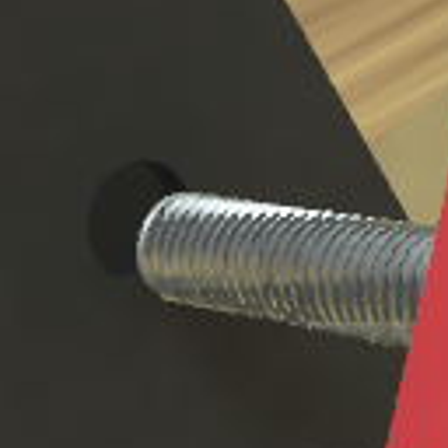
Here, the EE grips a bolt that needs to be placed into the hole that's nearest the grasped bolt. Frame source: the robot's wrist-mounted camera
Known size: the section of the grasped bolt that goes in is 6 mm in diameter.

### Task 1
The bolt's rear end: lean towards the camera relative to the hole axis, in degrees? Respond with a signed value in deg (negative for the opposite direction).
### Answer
0
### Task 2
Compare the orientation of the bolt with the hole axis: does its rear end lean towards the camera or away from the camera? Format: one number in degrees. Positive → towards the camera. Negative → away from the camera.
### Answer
0
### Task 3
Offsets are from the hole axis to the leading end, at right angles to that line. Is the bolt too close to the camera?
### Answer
No.
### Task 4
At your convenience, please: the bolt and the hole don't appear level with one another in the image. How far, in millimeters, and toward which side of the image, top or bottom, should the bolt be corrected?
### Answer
Toward the top, 1 mm
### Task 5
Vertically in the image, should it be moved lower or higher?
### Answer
Higher
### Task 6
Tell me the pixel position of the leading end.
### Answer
(180, 246)
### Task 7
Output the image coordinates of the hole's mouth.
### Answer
(140, 221)
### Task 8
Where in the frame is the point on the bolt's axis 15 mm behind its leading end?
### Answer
(356, 276)
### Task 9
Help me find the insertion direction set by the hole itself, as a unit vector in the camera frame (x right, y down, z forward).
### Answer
[-0.71, -0.03, 0.70]
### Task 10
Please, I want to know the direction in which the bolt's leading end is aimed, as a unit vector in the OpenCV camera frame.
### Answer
[-0.71, -0.03, 0.70]
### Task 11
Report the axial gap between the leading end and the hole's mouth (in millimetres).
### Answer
0 mm
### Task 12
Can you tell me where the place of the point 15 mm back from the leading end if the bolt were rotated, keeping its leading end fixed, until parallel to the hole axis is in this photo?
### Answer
(356, 276)
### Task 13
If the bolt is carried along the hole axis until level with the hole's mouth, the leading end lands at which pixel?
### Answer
(179, 245)
